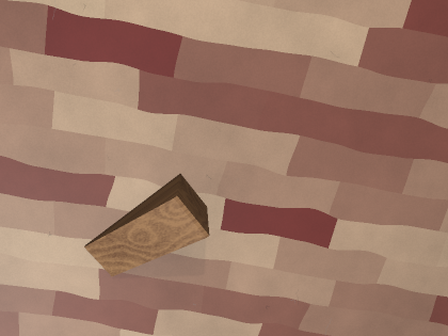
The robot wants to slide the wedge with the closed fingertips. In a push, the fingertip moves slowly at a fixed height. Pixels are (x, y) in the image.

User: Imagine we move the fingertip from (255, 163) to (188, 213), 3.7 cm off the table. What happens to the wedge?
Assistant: It slides along with almost no turn.
